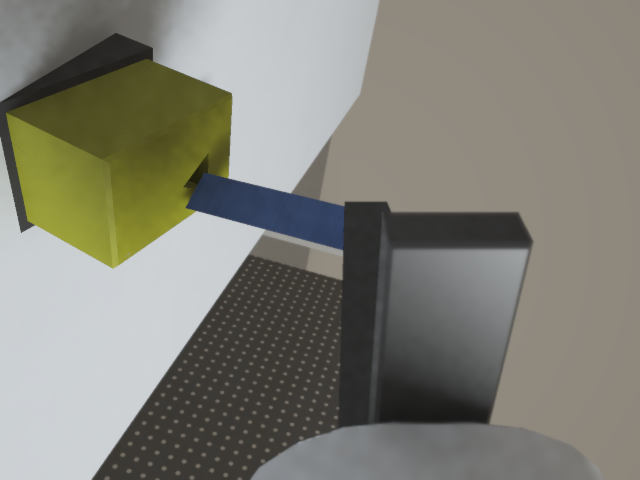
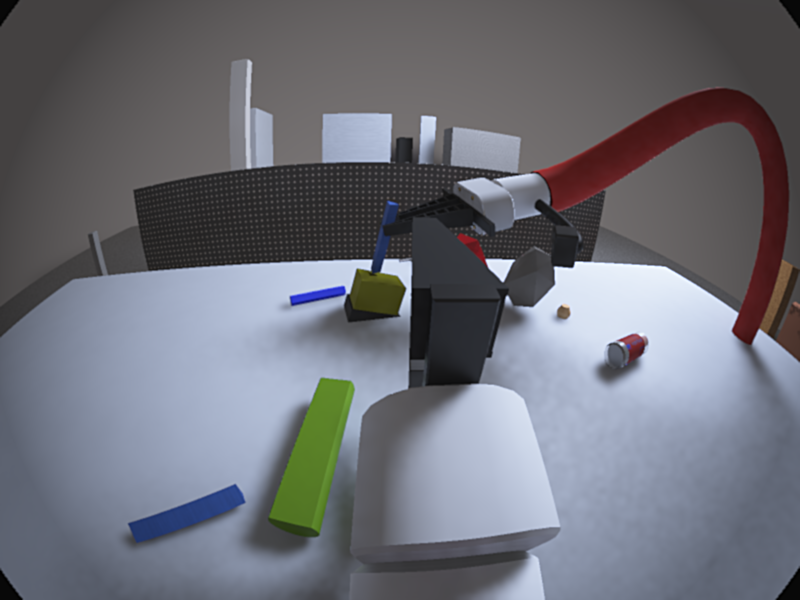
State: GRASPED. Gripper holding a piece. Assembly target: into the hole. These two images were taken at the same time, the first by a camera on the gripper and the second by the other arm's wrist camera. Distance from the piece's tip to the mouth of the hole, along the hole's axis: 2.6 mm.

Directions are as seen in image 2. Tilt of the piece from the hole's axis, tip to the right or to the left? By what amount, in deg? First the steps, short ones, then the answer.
Tip at [374, 271]
50 mm back along its center line: [384, 231]
If it were straight, that would be at [386, 229]
The difference has a component of 1.6 px to the left
At about 0.92 px/mm, that's 1.6 / 0.92 = 1.7 mm
Its rear end leans asin(1.7 / 50) = 2° that way, so its tip points to the right
Answer: 2° right
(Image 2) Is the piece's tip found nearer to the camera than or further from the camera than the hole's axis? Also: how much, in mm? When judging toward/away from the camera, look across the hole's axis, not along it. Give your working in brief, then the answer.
Image 2: tip at [374, 271], hole at [372, 274]
Image 1: tip at [199, 196], hole at [200, 176]
Let g be the gap along the axis, d the offset away from image 2's camera, and s the offset to the right in image 2
s ≈ 1.8 mm
In image 2 it looks 4.2 mm out along the axis: 0.95 g + 0.32 d = 4.2
In image 1 it looks 5.7 mm across the axis (down is positive): 0.92 d + 0.39 s = 5.7
Solving: g = 2.6 mm, d = 5.4 mm
Answer: 5.4 mm further
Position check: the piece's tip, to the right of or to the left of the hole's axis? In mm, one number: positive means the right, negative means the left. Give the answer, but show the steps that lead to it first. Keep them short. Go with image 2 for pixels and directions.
Tip at [374, 271], hole at [372, 274]
Gap along the axis ≈ 2.6 mm
Pushed straight in, it lands at [374, 273]
Its miss has a component of 1.5 px to the right
Scale that way ≈ 0.88 px/mm
Offset = 1.5 / 0.88 = 1.7 mm
Answer: 1.7
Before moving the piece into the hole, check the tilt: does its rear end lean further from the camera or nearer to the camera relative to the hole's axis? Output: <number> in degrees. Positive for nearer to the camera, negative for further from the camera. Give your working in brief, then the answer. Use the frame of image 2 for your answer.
If it were straight, the piece would be seen about 72° from end-on
It's seen about 62° from end-on
Its rear end leans 72 - 62 = 10° nearer to the camera, so its tip points further from the camera
Answer: 10
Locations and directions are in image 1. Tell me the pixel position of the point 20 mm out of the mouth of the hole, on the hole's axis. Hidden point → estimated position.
[252, 201]
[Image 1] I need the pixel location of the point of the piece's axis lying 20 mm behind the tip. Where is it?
[255, 211]
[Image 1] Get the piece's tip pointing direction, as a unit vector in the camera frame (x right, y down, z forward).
[-0.90, -0.24, 0.35]
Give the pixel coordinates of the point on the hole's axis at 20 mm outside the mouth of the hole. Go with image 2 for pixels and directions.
[376, 258]
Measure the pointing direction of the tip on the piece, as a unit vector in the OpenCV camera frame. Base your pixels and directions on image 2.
[-0.25, 0.81, 0.52]
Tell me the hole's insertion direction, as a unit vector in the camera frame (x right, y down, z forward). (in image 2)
[-0.29, 0.88, 0.37]
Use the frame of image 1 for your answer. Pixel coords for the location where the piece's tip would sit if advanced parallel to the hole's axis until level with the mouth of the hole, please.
[193, 193]
